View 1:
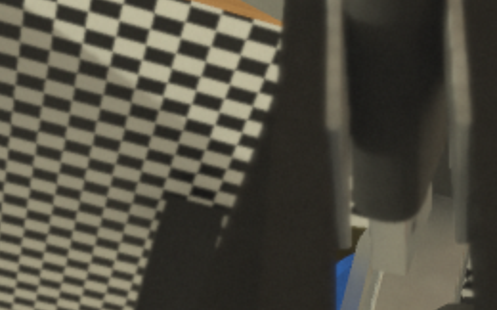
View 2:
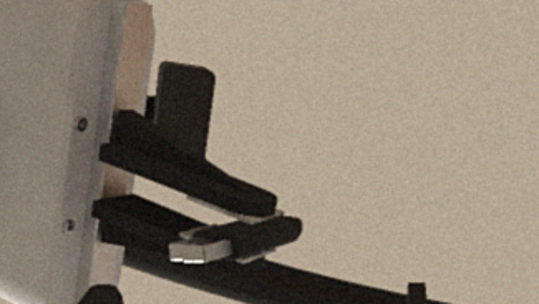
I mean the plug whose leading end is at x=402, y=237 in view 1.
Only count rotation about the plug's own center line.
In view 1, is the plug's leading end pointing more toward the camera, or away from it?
Away

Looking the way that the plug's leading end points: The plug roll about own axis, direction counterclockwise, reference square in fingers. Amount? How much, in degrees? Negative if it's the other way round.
-18

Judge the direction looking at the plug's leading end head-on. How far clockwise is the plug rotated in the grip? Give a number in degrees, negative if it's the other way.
-18
